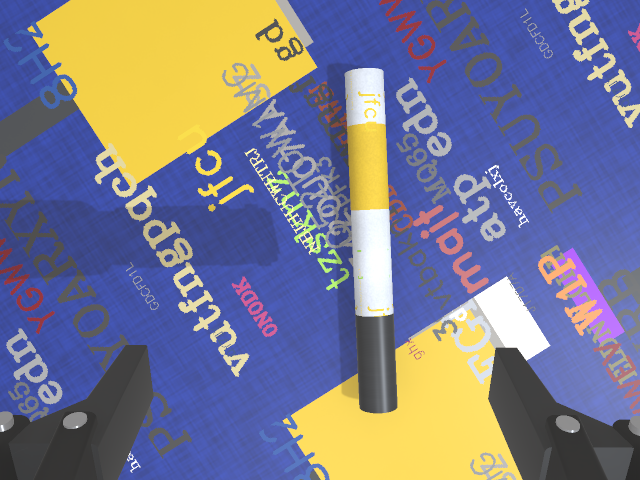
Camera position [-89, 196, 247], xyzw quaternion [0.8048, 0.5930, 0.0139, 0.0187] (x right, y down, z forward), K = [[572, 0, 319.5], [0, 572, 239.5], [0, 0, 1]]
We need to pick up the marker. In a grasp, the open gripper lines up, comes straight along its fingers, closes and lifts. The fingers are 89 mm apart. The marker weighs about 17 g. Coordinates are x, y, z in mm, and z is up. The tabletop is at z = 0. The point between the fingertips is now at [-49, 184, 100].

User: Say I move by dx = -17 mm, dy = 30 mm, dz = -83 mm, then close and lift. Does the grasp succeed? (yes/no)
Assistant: no

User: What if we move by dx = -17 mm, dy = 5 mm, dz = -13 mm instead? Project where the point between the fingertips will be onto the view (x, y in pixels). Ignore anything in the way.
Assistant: [318, 297]

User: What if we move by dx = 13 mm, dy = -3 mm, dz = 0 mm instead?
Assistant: [324, 422]

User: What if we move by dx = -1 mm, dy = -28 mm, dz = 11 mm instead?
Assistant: [208, 414]

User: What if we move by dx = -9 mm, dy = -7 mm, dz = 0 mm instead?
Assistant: [286, 349]

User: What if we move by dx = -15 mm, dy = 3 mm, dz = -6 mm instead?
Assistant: [313, 311]

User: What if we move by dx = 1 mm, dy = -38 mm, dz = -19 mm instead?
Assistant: [200, 395]

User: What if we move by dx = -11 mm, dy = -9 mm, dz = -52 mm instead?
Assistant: [288, 309]

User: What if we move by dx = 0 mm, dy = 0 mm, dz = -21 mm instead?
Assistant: [321, 353]
